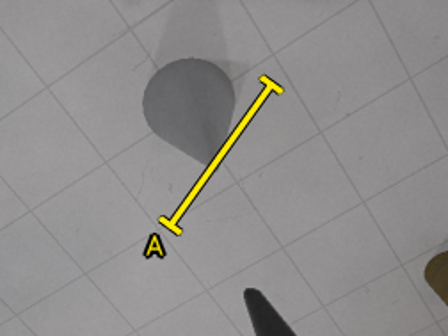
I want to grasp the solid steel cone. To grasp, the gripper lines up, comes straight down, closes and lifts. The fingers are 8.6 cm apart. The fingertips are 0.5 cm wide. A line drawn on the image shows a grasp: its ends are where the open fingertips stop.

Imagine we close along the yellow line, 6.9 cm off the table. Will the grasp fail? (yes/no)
yes
